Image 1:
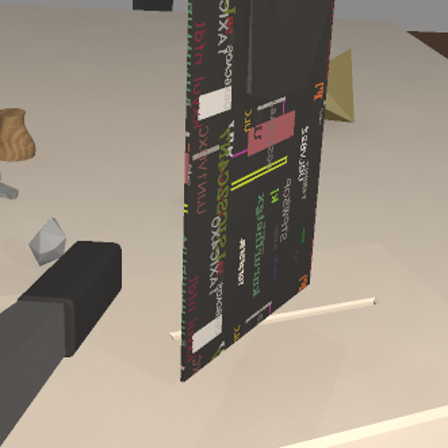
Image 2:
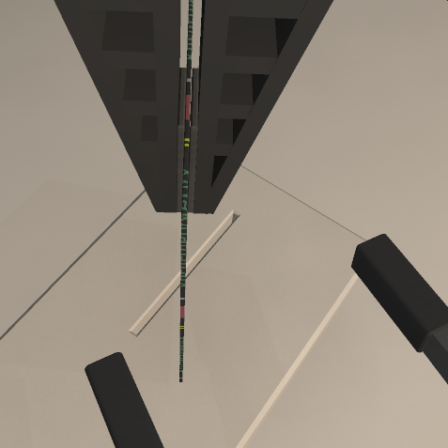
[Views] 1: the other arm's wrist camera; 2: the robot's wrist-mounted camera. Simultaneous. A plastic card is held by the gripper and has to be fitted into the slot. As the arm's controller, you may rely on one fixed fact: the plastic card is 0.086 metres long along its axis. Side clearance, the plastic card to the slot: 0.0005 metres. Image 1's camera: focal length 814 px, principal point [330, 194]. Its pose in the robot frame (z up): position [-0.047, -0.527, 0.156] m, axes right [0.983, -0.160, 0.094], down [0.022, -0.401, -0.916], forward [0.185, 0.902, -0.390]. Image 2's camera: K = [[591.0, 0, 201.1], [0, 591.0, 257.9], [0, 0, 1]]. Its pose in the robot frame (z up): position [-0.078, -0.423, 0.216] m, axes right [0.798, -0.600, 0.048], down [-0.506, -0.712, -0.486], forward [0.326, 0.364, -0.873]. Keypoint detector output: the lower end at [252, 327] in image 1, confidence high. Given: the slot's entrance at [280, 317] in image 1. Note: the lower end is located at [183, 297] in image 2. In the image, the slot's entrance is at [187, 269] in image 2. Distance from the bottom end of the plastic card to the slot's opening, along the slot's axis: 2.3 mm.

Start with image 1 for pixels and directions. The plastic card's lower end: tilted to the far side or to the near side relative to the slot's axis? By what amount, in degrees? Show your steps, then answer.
Lower end at [252, 327]
50 mm back along its center line: [264, 129]
If it were straight, that would be at [265, 130]
The difference has a component of 1.0 px to the far side
At about 1.5 px/mm, that's 1.0 / 1.5 = 0.7 mm
Its back end leans asin(0.7 / 50) = 1° that way, so its lower end points to the near side
Answer: Near side, 1 degree
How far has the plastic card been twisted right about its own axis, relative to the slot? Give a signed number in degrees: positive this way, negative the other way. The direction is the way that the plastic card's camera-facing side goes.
+35
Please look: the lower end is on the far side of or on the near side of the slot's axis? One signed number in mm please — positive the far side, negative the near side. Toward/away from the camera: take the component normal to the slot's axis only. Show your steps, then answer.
Image 1: lower end at [252, 327], slot at [280, 317]
Image 2: lower end at [183, 297], slot at [187, 269]
Let g be the gap along the axis, d the offset away from image 1's camera, and s the offset to the right in image 1
s ≈ -6.7 mm
In image 1 it looks -3.0 mm out along the axis: 0.85 g + 0.53 d + 0.01 s = -3.0
In image 2 it looks -0.8 mm across the axis (right is positive): -0.53 d + 0.85 s = -0.8
Solving: g = 2.3 mm, d = -9.2 mm
Answer: -9.2
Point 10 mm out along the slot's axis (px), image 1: [283, 282]
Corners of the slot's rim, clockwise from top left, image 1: [174, 333], [372, 299], [376, 302], [176, 338]
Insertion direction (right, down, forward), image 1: [-0.09, 0.92, 0.39]
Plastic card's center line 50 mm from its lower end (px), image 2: [185, 206]
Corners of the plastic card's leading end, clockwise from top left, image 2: [184, 228], [187, 228], [182, 377], [179, 377]
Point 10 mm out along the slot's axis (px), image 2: [188, 253]
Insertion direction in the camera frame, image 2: [-0.05, 0.49, 0.87]
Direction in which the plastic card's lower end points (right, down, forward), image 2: [-0.04, 0.49, 0.87]
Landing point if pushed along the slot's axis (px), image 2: [183, 301]
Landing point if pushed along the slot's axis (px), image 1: [251, 336]
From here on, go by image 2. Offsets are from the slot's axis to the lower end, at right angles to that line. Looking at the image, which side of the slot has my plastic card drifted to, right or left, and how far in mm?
Left, 0.9 mm
